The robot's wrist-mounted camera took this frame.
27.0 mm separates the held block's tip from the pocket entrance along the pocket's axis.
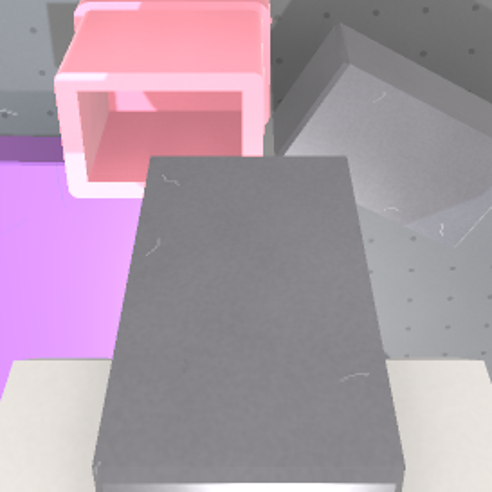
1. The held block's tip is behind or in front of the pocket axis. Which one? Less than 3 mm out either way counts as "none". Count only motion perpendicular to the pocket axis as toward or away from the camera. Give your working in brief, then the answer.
Tip at [248, 203], pocket at [162, 138]
Gap along the axis ≈ 27.0 mm
Pushed straight in, it lands at [248, 112]
Its miss has a component of 33.3 px toward the viewer
Scale that way ≈ 4.32 px/mm
Offset = 33.3 / 4.32 = 7.7 mm
Final answer: in front
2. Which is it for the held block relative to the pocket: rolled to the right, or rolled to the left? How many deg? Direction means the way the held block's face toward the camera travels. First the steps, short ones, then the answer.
Across its tip, its midline runs from [161, 203] to [336, 203]
Matched to the pocket, that would run from [161, 203] to [336, 203]
So it's rolled about 0°
Final answer: 0 degrees
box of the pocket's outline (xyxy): [76, 91, 242, 182]
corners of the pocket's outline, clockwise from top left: [76, 91], [242, 91], [242, 182], [87, 182]
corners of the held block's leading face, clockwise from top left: [158, 157], [339, 157], [333, 245], [164, 245]
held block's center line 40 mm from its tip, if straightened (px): [248, 430]
